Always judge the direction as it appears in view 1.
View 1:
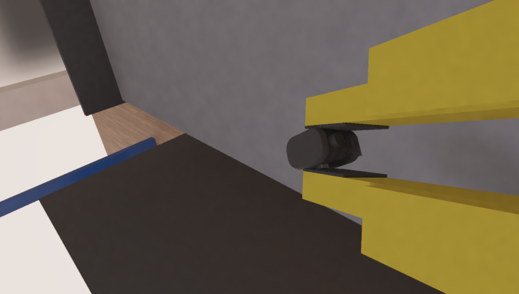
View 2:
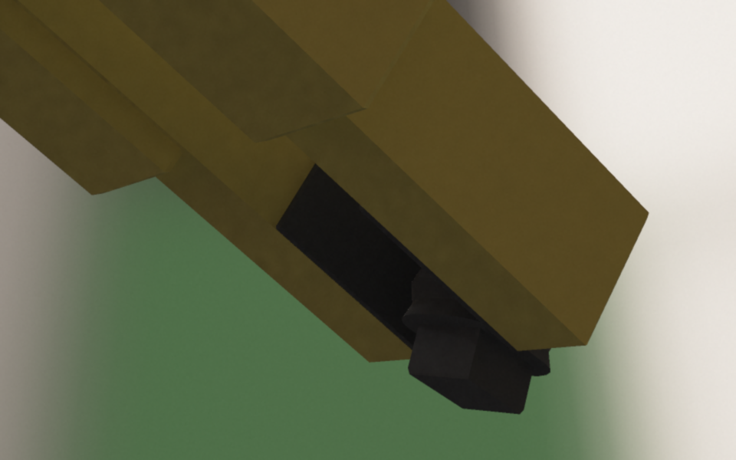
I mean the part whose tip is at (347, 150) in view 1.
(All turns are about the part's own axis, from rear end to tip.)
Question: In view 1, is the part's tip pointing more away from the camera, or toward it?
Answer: Away

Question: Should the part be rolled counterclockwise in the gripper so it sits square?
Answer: No

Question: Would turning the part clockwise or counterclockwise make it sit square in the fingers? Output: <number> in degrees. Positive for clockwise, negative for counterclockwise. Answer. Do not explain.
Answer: 19
